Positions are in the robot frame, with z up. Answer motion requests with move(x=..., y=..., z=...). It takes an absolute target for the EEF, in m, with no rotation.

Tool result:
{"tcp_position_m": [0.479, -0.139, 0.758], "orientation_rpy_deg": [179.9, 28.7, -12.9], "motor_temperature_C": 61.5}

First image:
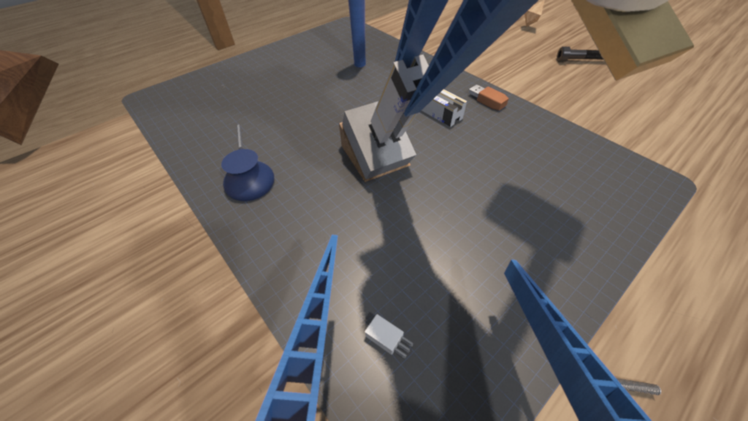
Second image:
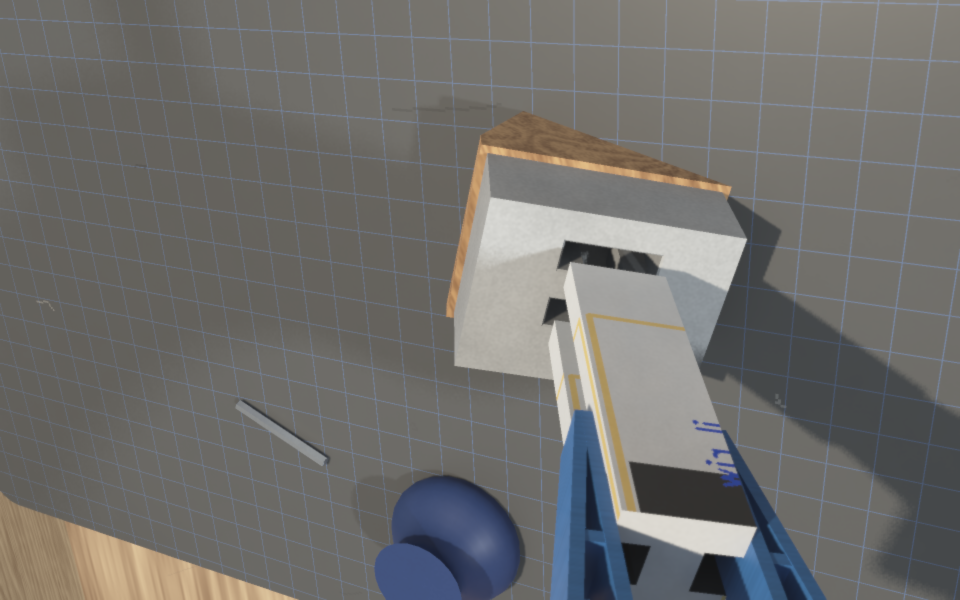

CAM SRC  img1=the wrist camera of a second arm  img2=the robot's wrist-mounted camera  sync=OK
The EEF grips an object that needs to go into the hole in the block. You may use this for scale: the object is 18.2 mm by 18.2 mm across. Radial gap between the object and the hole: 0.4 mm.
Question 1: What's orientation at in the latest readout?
[179.9, 28.7, -12.9]
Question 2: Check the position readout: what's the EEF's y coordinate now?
-0.139 m
